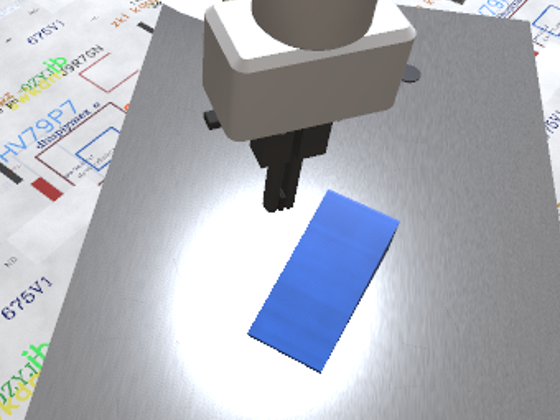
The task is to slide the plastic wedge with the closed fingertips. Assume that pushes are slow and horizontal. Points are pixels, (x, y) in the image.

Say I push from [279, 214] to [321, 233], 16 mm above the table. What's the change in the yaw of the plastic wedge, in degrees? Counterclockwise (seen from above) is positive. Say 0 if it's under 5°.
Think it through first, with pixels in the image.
In the image, it goes mostly right.
The center of mass is at [333, 264]. Projected to the push's height, it's at [334, 260].
The push's line passes above the center of mass.
Pushing right, above the center of mass, turns it clockwise.
Answer: -14
